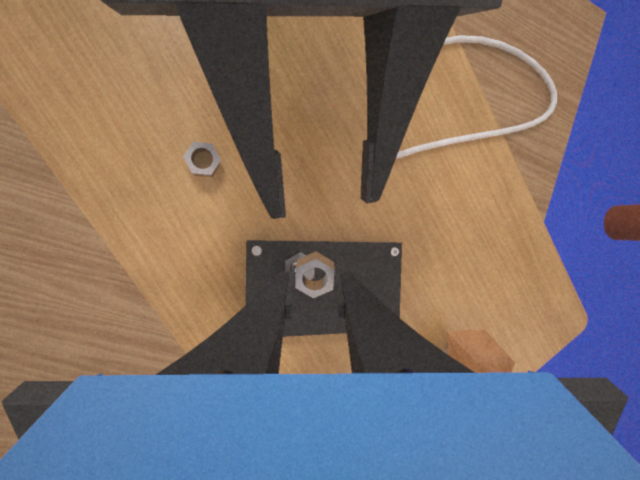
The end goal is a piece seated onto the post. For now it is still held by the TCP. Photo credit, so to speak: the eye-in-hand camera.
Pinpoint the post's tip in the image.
(304, 272)

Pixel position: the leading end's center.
(314, 270)

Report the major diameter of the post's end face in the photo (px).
19

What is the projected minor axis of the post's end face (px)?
18

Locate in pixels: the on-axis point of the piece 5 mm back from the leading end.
(314, 275)

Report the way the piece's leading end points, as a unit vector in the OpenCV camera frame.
[0.00, -0.34, 0.94]

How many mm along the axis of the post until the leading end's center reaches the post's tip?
Hard to tell when looking along the axis: probably 14 to 31 mm. A side view would settle it.

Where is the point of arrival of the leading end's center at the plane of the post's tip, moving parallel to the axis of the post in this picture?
(306, 265)

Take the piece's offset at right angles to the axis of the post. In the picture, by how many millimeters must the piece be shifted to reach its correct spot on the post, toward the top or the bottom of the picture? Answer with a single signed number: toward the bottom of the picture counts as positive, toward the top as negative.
+3 mm

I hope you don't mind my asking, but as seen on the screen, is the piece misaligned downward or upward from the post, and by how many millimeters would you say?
Upward, 3 mm

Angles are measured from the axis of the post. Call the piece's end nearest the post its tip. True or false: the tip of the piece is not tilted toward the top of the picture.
False

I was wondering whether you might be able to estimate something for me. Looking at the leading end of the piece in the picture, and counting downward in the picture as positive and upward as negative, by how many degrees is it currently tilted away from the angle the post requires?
-18°

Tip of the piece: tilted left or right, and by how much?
Right by 13°
